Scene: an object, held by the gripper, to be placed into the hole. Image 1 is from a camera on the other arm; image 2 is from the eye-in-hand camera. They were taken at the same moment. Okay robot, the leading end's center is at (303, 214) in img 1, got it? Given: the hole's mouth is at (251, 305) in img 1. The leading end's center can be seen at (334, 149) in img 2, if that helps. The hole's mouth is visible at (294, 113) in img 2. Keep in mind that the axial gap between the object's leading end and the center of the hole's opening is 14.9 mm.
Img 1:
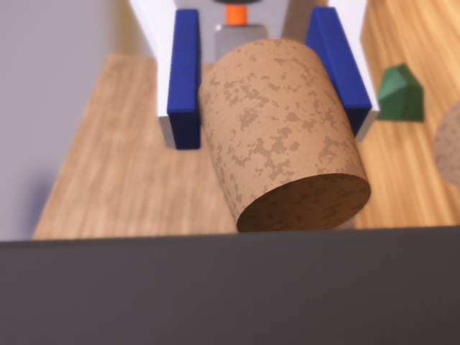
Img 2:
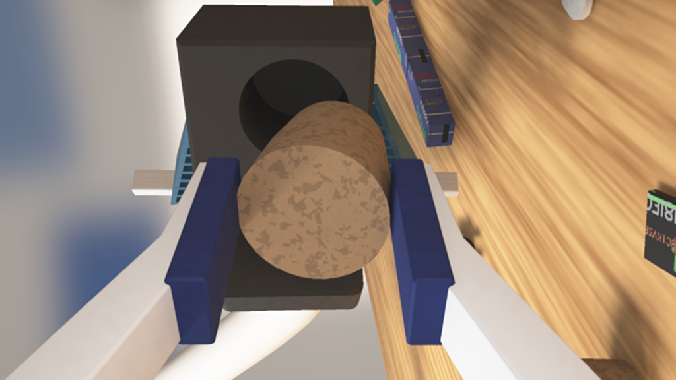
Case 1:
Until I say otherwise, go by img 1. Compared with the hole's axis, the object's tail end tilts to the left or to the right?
left
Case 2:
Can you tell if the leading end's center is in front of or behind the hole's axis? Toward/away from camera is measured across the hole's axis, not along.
in front
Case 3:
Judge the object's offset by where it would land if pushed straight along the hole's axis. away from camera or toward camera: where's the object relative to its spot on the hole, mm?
toward camera, 1.2 mm
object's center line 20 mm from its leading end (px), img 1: (274, 134)
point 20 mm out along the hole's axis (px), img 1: (243, 199)
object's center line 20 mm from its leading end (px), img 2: (321, 187)
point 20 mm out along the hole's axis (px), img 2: (289, 146)
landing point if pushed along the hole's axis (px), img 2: (334, 124)
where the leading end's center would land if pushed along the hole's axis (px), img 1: (318, 298)
